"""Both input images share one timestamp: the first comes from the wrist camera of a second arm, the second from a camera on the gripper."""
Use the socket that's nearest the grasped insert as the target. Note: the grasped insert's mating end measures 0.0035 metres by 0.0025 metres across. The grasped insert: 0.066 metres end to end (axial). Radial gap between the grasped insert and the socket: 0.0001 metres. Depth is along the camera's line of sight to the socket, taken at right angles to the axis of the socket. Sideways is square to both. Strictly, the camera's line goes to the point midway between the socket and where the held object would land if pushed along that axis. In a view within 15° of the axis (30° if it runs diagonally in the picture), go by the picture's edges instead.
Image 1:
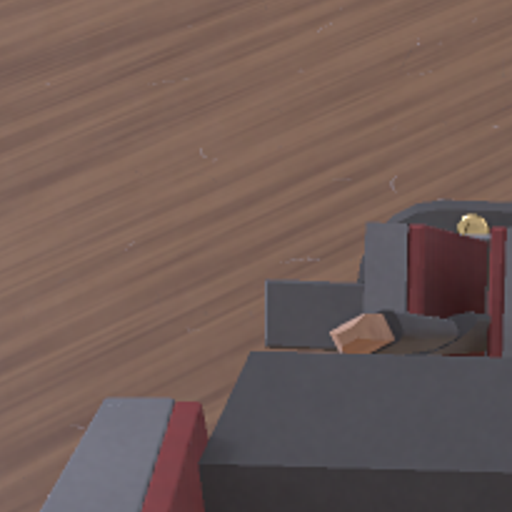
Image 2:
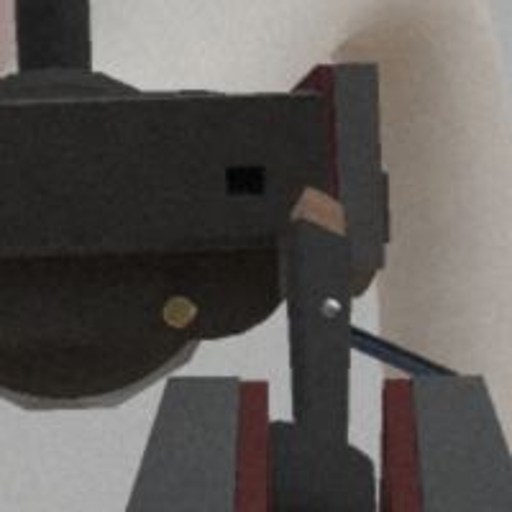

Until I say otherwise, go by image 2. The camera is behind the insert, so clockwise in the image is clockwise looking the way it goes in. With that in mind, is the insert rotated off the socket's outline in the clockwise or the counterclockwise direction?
It's rotated off in the clockwise direction.
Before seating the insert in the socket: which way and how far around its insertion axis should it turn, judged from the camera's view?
counterclockwise 29°
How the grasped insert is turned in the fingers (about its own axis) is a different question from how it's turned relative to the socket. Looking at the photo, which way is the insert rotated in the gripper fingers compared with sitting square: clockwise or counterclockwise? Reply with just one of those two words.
clockwise
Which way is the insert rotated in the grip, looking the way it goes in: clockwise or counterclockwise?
clockwise
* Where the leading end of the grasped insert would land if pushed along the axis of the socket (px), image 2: (297, 182)
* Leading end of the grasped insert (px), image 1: (347, 336)
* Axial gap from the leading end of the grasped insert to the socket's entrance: 19.3 mm
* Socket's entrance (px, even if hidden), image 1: (371, 452)
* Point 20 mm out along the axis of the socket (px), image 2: (259, 197)
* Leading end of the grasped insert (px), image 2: (317, 196)
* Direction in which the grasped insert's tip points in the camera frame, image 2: [0.00, -0.63, 0.78]
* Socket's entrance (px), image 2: (245, 181)
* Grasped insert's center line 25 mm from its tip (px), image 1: (417, 335)
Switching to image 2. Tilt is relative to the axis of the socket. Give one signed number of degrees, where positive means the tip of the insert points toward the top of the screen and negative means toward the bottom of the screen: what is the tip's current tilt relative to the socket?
26
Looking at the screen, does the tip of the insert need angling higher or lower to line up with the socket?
Lower
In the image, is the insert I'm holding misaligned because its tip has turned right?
Yes
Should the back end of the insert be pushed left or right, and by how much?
Right, 5°
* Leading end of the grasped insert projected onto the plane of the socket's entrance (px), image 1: (304, 452)
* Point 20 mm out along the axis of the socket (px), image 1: (408, 331)
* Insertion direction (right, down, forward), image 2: [-0.09, -0.23, 0.97]
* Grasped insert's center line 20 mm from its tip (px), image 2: (319, 327)
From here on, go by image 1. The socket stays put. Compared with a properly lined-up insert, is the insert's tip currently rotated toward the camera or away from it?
The tip is rotated 22° toward the camera.
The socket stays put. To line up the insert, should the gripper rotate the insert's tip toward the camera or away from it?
Rotate the tip 22° away from the camera.
